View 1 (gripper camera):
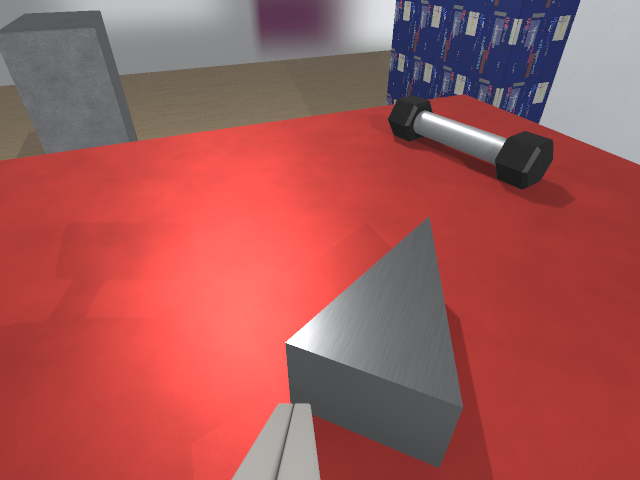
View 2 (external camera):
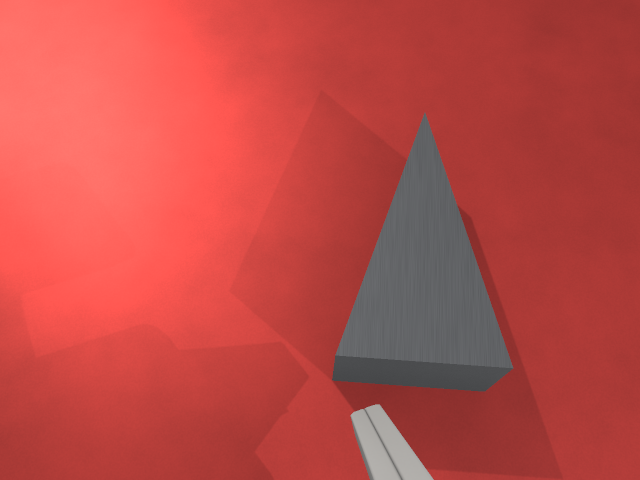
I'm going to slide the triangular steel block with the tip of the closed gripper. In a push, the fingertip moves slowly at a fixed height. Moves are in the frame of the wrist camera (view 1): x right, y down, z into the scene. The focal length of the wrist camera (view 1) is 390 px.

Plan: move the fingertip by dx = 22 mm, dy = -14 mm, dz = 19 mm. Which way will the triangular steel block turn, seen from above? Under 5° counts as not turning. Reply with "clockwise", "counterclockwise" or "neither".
neither

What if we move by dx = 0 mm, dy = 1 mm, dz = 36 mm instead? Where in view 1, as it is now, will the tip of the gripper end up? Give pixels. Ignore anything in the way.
(299, 384)

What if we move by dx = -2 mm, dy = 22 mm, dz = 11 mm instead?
(290, 461)
